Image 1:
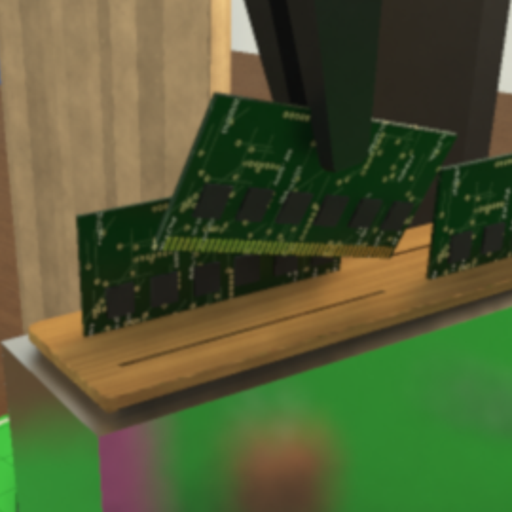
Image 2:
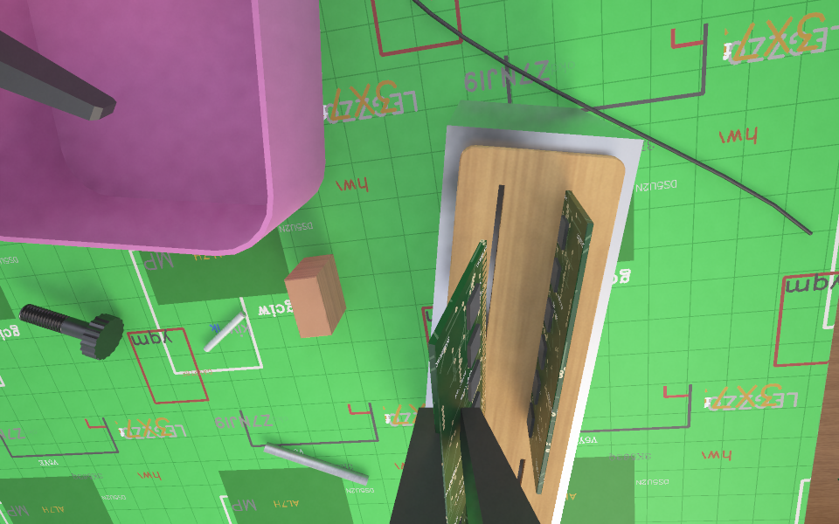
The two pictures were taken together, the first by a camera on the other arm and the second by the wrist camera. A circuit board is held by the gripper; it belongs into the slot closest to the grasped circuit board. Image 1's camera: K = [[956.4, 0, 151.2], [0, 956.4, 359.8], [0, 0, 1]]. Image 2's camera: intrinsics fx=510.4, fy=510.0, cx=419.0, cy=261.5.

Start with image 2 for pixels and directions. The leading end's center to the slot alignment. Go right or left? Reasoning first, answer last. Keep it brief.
Leading end at (483, 357), slot at (486, 311)
Gap along the axis ≈ 20.1 mm
Pushed straight in, it lands at (483, 326)
Its miss has a component of 3.8 px left
Scale that way ≈ 2.9 px/mm
Offset = 3.8 / 2.9 = 1.3 mm
Final answer: right
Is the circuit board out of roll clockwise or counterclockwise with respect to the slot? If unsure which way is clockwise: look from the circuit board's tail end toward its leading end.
counterclockwise
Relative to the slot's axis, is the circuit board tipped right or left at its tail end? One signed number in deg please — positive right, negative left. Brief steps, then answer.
Leading end at (483, 357)
30 mm back along its center line: (453, 435)
If it were straight, that would be at (483, 419)
The difference has a component of 31.5 px left
At about 3.8 px/mm, that's 31.5 / 3.8 = 8.3 mm
Its tail end leans asin(8.3 / 30) = 16° that way, so its leading end points right
Final answer: -16
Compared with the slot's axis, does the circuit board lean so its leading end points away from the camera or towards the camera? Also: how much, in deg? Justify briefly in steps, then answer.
Leading end at (483, 357)
30 mm back along its center line: (453, 435)
If it were straight, that would be at (483, 419)
The difference has a component of 22.7 px away from the camera
At about 3.08 px/mm, that's 22.7 / 3.08 = 7.4 mm
Its tail end leans asin(7.4 / 30) = 14° that way, so its leading end points towards the camera
Final answer: 14° towards
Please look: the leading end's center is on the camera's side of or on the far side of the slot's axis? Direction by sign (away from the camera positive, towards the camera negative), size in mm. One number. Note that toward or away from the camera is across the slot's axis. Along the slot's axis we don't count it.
5.7
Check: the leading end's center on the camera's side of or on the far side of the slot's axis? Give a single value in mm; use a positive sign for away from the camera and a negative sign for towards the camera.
5.7
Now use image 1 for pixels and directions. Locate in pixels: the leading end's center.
(283, 253)
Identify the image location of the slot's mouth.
(261, 325)
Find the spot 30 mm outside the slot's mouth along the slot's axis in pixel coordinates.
(265, 221)
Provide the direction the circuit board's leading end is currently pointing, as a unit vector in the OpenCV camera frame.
[-0.34, 0.80, 0.50]
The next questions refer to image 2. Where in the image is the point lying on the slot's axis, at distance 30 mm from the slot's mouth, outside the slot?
(487, 358)
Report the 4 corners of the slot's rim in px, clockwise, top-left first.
(498, 190), (504, 190), (477, 413), (471, 412)
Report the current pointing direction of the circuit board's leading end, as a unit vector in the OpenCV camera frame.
[0.36, -0.57, 0.74]
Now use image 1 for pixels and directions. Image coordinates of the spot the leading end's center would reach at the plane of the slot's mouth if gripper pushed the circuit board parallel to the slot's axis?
(280, 321)
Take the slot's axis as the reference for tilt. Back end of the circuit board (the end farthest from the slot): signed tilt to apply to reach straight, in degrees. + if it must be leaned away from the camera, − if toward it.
2°
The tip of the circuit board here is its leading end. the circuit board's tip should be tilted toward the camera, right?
yes
